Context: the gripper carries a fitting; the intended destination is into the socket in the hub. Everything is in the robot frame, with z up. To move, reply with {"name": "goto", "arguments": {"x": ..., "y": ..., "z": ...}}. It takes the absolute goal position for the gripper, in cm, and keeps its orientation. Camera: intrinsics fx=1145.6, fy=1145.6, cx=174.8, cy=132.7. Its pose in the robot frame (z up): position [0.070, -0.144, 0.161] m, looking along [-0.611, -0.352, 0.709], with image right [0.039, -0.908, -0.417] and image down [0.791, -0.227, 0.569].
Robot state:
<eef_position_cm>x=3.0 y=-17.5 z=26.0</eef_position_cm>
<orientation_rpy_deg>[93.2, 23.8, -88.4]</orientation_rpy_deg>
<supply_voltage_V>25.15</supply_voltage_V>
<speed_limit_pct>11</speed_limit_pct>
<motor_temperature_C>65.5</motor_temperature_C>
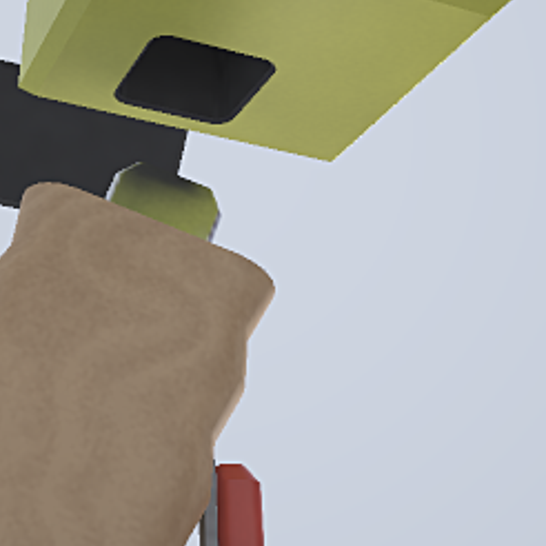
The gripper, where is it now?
x=3.0 y=-17.5 z=26.0
